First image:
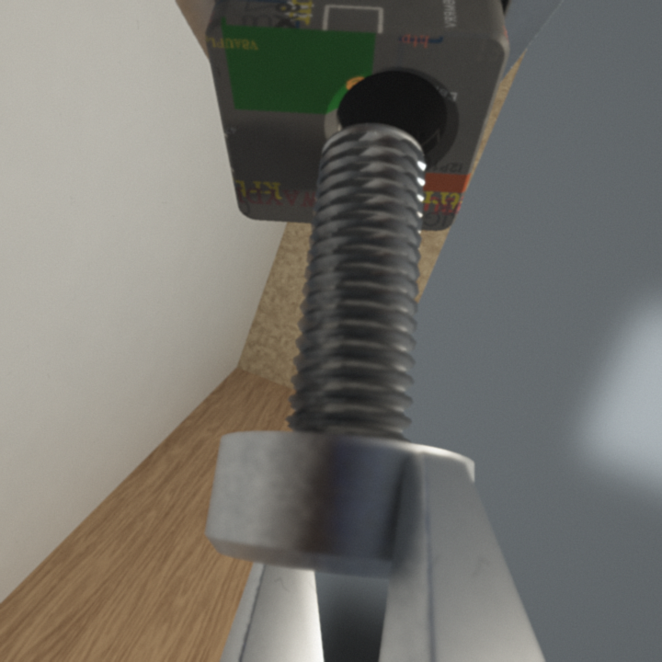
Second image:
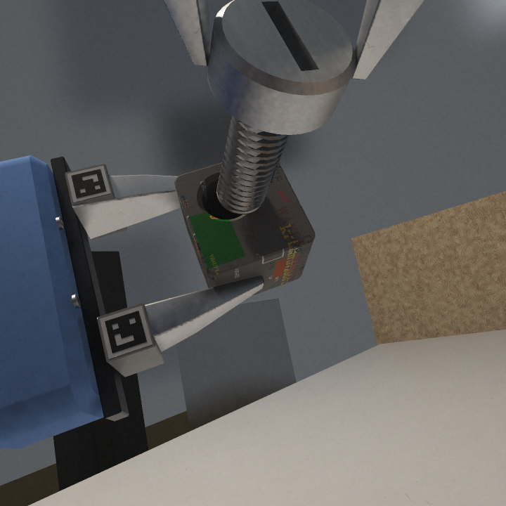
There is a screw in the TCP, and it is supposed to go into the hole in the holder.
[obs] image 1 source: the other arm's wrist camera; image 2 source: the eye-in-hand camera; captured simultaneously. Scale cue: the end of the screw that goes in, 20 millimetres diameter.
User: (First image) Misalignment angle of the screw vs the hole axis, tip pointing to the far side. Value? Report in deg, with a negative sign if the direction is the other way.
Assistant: -11
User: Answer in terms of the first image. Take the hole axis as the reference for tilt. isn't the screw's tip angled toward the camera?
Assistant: yes
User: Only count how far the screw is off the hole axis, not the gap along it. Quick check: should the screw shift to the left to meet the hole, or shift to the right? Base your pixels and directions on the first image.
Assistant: It should shift to the right.
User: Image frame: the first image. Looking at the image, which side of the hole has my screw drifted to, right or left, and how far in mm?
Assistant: Left, 3.3 mm
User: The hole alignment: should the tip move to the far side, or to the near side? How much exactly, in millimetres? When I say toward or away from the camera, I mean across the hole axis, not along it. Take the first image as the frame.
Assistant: 4.6 mm to the near side
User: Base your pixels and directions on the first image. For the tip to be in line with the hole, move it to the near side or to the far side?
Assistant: near side
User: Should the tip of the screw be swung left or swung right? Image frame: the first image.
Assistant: It should be swung left.
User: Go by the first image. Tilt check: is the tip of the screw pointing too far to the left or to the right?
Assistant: right
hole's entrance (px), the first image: (390, 129)
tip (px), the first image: (372, 157)
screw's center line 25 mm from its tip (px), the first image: (361, 276)
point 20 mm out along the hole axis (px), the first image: (389, 210)
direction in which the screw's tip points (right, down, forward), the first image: [0.10, -0.94, 0.34]
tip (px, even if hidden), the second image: (239, 195)
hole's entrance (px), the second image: (226, 195)
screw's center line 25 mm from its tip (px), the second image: (252, 154)
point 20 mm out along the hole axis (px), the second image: (224, 165)
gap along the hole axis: 2.1 mm
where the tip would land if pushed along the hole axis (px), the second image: (239, 197)
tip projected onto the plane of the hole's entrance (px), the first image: (372, 150)
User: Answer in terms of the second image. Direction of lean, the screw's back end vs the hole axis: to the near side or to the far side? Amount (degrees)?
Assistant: 1° to the far side
